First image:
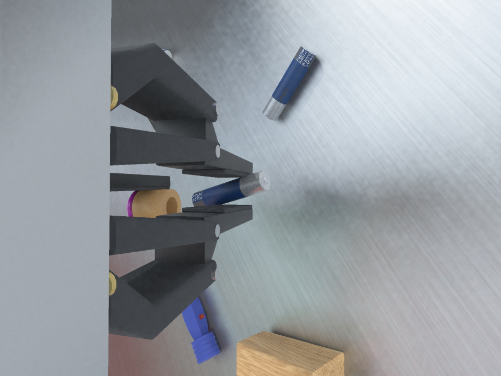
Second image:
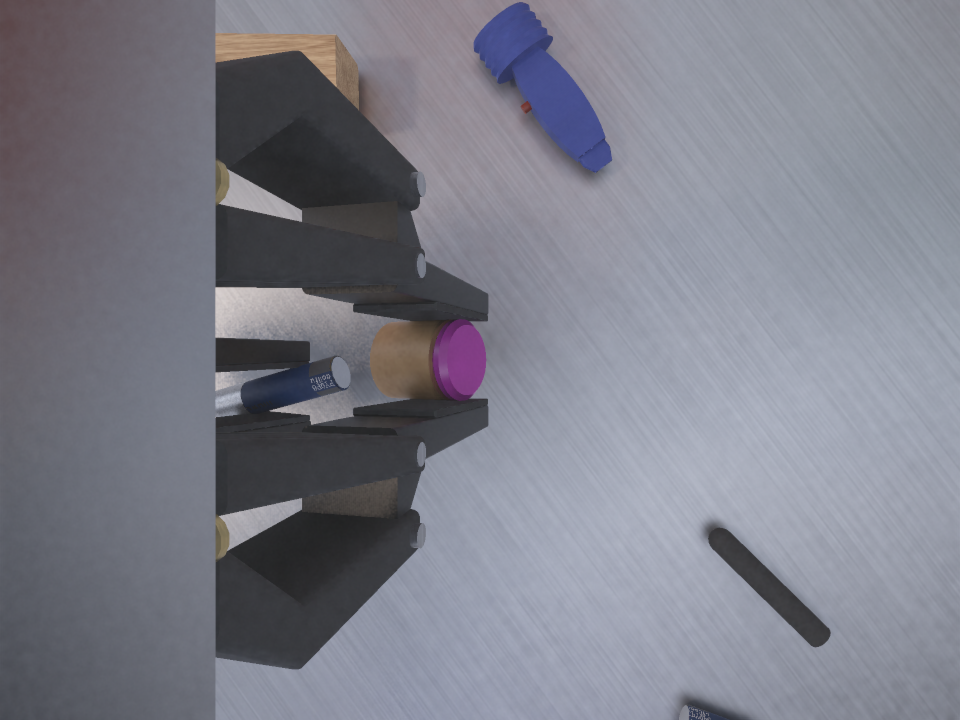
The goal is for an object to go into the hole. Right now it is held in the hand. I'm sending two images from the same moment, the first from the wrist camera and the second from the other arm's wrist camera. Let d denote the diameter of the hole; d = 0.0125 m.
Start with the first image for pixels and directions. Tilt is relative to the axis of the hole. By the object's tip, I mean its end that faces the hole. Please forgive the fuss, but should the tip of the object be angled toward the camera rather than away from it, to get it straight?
Yes

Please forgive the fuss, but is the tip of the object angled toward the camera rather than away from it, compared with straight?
No

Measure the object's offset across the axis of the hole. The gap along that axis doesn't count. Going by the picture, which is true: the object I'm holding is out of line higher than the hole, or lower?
higher

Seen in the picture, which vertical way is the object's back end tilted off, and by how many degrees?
Up, 13.3°

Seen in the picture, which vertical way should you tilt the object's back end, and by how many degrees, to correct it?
Down, 13.3°

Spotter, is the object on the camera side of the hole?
Yes

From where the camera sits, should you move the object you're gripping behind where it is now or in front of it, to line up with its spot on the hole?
Behind
